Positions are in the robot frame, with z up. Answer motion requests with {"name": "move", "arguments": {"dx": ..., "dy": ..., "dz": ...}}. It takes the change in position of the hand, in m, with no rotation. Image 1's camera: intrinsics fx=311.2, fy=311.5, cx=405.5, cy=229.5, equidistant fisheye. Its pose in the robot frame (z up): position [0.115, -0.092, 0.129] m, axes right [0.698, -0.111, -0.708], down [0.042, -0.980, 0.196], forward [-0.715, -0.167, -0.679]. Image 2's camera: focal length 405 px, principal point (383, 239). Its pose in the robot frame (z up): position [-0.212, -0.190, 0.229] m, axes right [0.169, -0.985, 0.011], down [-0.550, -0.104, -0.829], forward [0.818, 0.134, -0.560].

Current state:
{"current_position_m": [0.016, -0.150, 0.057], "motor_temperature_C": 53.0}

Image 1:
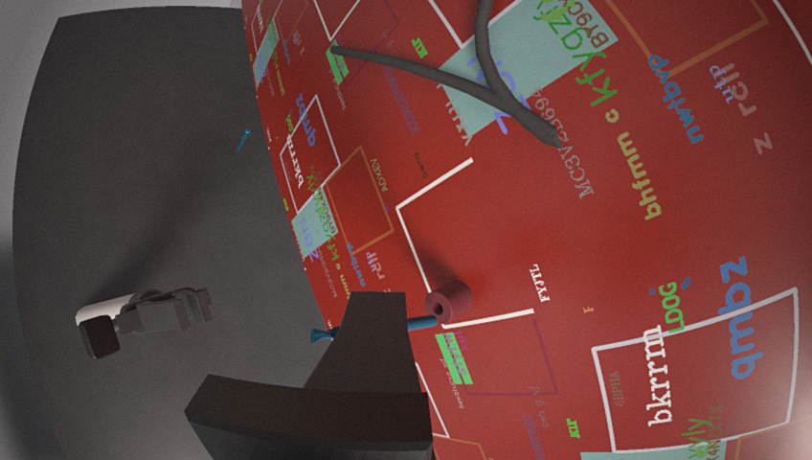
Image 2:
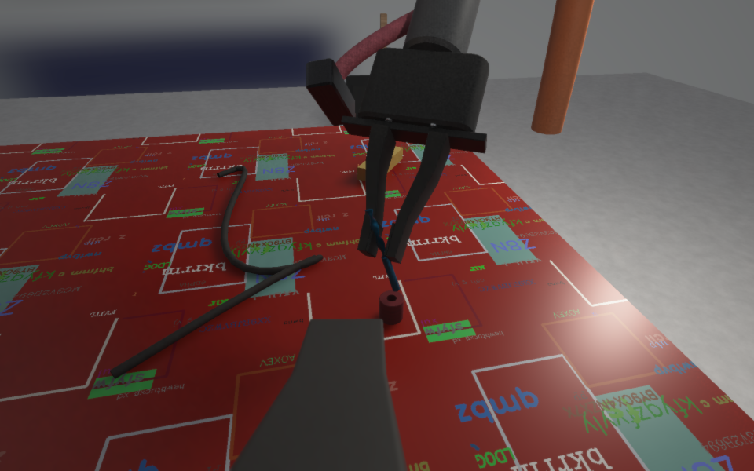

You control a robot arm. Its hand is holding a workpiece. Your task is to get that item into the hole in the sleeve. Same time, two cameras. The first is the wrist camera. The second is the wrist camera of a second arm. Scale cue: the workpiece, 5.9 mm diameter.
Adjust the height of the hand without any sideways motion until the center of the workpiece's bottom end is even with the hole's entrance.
{"name": "move", "arguments": {"dx": 0.000, "dy": 0.000, "dz": -0.007}}

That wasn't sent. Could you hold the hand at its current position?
{"name": "move", "arguments": {"dx": 0.000, "dy": 0.000, "dz": 0.000}}
